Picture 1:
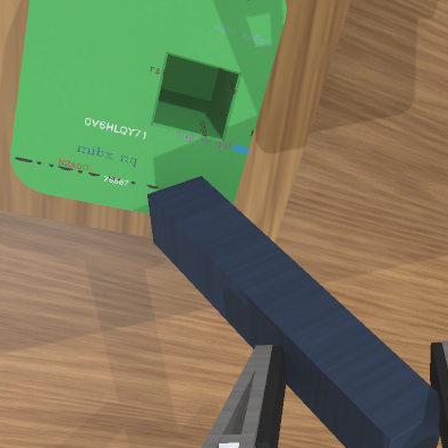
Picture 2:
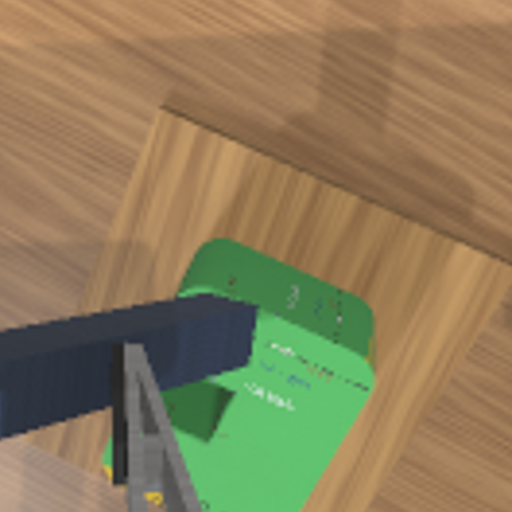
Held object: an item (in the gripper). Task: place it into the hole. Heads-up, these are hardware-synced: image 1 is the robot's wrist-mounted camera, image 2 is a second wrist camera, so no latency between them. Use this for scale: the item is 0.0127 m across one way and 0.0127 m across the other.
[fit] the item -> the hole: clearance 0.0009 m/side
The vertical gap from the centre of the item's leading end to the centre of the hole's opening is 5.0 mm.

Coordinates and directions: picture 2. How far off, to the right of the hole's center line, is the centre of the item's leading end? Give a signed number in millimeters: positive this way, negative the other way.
2.5
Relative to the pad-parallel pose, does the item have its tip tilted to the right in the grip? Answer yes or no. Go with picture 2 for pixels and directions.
yes
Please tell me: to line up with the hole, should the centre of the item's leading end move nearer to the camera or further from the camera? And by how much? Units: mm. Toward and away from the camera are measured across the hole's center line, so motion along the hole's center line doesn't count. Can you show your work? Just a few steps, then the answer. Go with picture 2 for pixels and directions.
Picture 2: tip at (228, 328), hole at (191, 405)
Picture 1: tip at (176, 208), hole at (196, 99)
Let g be the gap along the axis, d the offset away from picture 2's camera, and s the offset to the right in picture 2
s ≈ 2.5 mm
In picture 2 it looks -17.6 mm out along the axis: 0.49 g + 0.87 d - 0.01 s = -17.6
In picture 1 it looks 21.5 mm out along the axis: 0.3 g - 0.91 d - 0.29 s = 21.5
Solving: g = 4.7 mm, d = -22.9 mm
=> further, 22.9 mm
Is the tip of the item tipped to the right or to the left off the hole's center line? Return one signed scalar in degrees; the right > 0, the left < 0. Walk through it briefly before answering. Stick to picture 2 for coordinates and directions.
Tip at (228, 328)
50 mm back along its center line: (77, 364)
If it were straight, that would be at (191, 448)
The difference has a component of 134.6 px to the left
At about 5.87 px/mm, that's 134.6 / 5.87 = 22.9 mm
Its back end leans asin(22.9 / 50) = 27° that way, so its tip points to the right
=> 27
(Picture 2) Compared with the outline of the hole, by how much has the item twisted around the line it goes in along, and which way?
Anticlockwise, 20°.
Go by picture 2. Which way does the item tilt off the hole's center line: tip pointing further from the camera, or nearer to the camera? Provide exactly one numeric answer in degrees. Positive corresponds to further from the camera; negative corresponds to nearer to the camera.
7
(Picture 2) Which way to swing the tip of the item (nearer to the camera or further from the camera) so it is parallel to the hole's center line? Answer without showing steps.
nearer
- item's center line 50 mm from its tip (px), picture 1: (317, 347)
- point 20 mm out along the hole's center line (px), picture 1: (204, 132)
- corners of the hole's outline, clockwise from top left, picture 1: (168, 54), (239, 74), (222, 140), (153, 123)
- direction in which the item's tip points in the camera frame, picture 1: [-0.65, -0.57, 0.51]
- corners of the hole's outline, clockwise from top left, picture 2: (174, 365), (234, 393), (207, 443), (149, 416)
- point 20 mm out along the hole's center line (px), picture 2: (176, 450)
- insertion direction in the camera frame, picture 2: [0.25, -0.43, 0.86]
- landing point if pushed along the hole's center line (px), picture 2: (231, 319)
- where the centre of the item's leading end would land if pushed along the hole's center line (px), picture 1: (175, 199)
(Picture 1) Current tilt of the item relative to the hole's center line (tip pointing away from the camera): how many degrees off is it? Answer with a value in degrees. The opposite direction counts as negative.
-13
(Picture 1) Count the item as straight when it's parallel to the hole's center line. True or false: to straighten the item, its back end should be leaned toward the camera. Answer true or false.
true
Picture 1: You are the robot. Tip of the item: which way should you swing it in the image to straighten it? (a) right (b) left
a
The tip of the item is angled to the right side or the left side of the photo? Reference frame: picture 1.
It is angled to the left side.
